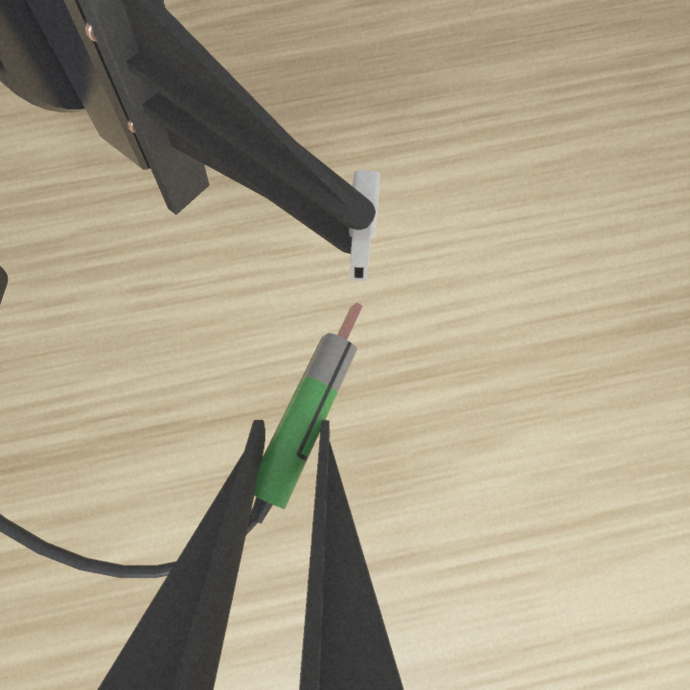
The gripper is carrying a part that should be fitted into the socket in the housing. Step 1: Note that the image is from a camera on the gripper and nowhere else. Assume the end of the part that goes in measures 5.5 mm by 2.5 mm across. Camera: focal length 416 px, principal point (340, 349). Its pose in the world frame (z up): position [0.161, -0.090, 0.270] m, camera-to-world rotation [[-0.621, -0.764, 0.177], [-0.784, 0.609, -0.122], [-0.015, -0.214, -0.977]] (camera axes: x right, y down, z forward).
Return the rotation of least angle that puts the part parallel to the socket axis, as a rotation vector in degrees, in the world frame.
[3, -1, 18]

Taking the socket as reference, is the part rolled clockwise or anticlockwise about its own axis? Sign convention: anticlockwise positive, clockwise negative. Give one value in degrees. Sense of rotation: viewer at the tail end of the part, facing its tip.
-24

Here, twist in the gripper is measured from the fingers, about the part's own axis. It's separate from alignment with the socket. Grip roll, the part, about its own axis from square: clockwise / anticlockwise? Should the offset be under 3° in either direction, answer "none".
clockwise

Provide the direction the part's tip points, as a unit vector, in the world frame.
[0.46, -0.87, -0.15]

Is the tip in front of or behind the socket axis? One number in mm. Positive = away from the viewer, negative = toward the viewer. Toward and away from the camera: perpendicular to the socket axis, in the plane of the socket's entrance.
16.5

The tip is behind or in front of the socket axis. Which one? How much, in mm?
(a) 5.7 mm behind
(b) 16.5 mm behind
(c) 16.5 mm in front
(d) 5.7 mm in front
b

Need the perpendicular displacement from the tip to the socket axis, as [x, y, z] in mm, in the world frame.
[2.2, -1.9, 16.2]

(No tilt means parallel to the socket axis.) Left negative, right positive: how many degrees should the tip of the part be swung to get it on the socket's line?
-18°

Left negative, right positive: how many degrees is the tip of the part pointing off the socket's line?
18°

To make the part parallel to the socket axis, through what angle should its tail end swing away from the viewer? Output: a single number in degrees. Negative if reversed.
-1

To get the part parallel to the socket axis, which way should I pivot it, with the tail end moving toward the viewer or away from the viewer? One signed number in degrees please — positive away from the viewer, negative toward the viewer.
-1
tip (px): (356, 306)
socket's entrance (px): (358, 272)
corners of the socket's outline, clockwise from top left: (354, 267), (363, 267), (362, 278), (354, 277)
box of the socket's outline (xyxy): [354, 267, 363, 278]
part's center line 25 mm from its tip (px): (326, 371)
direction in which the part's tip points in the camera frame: [0.40, -0.85, 0.33]
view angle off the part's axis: 64°
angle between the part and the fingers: 40°
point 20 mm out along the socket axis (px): (353, 332)
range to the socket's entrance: 12.8 cm
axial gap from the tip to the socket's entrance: 2.4 mm
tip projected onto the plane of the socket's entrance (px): (357, 300)
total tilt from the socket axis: 19°
